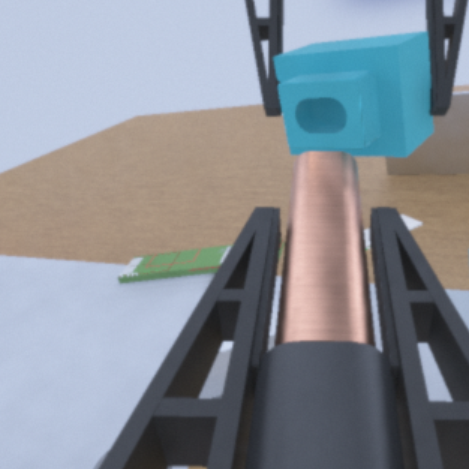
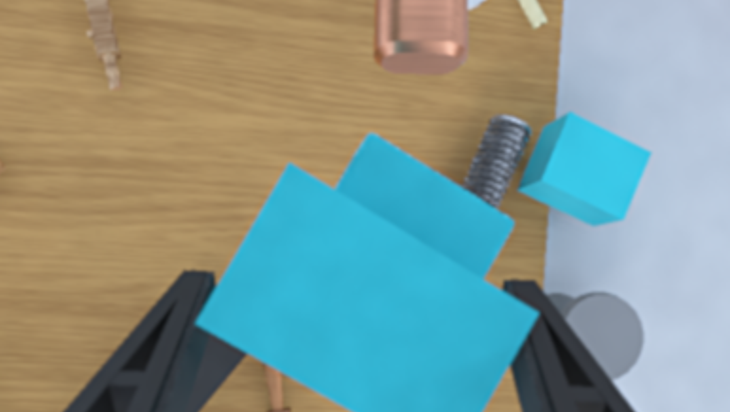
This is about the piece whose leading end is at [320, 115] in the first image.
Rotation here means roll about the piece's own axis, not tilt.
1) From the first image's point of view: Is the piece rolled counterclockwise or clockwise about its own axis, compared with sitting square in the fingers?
counterclockwise

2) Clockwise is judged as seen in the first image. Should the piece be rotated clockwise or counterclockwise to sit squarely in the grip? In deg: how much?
9 deg clockwise
